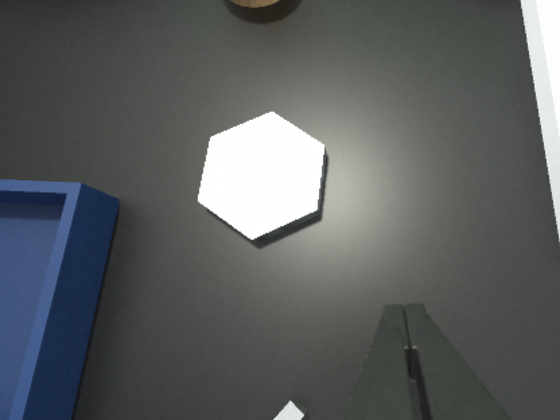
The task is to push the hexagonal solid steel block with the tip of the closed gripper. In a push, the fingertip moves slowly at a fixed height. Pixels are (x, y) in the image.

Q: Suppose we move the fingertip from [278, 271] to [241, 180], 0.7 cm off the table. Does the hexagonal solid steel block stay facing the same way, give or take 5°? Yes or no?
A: No
